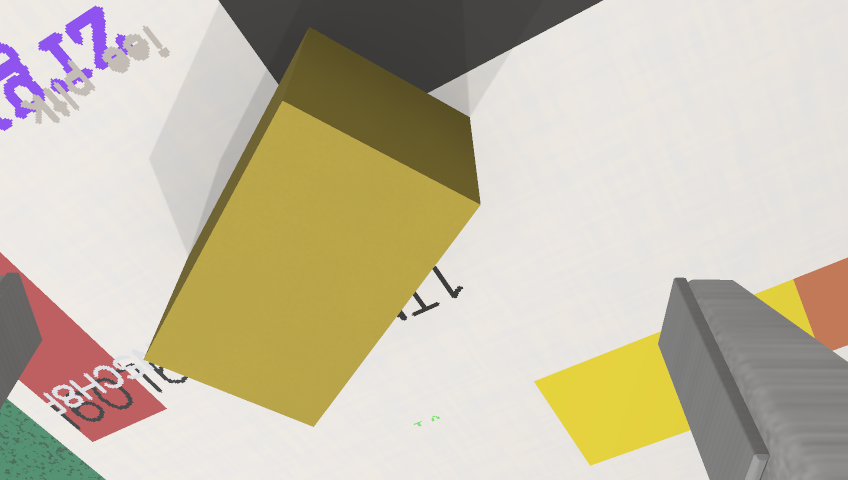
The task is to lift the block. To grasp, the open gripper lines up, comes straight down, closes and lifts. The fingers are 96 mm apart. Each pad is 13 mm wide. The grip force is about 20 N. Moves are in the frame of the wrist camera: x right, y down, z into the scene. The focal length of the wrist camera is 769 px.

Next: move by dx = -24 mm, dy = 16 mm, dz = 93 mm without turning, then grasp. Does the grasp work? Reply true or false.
false
